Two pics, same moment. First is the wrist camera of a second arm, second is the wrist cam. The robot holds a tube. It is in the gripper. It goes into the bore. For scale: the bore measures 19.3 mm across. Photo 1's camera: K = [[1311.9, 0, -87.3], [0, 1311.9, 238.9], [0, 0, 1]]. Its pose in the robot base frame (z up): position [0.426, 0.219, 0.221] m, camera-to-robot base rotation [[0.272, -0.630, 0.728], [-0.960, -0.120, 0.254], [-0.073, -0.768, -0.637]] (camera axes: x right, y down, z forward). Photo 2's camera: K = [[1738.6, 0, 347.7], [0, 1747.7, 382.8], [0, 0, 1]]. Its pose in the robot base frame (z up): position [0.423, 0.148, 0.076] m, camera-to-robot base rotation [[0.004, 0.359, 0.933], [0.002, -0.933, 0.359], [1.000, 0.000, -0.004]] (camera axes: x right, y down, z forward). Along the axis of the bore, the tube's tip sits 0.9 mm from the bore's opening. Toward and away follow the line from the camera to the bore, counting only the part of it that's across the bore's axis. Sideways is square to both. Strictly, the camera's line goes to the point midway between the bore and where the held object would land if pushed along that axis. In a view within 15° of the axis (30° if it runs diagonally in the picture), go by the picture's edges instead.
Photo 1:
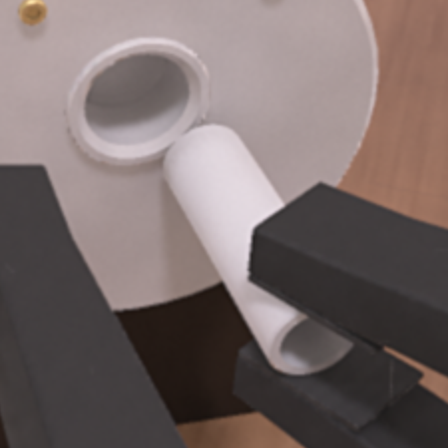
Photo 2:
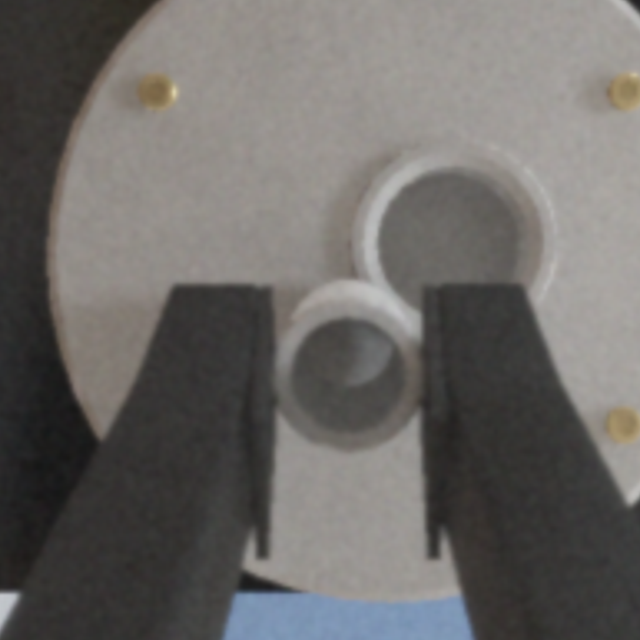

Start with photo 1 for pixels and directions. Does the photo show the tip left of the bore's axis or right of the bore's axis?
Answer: right

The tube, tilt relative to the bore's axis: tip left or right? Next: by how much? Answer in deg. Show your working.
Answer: Tip at (202, 159)
30 mm back along its center line: (266, 262)
If it were straight, that would be at (259, 263)
The difference has a component of 7.0 px right
At about 6.19 px/mm, that's 7.0 / 6.19 = 1.1 mm
Its back end leans asin(1.1 / 30) = 2° that way, so its tip points left
Answer: left, 2°

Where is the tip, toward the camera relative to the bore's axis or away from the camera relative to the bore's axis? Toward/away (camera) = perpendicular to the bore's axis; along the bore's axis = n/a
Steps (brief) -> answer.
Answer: Tip at (202, 159), bore at (139, 106)
Gap along the axis ≈ 0.9 mm
Pushed straight in, it lands at (201, 156)
Its miss has a component of 73.2 px away from the camera
Scale that way ≈ 4.29 px/mm
Offset = 73.2 / 4.29 = 17.1 mm
Answer: away
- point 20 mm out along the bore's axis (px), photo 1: (172, 172)
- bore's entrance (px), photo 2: (453, 243)
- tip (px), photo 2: (348, 340)
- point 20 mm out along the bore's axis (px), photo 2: (463, 238)
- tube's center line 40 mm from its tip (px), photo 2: (348, 367)
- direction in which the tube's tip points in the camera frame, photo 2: [0.00, -0.09, 1.00]
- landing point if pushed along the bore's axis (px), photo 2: (348, 340)

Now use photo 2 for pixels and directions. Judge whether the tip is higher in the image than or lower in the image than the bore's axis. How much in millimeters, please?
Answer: lower, 12.1 mm

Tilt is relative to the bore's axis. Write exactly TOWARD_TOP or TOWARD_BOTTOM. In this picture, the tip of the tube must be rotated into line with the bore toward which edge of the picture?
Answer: TOWARD_BOTTOM

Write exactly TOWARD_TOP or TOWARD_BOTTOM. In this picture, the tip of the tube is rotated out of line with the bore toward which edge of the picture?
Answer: TOWARD_TOP
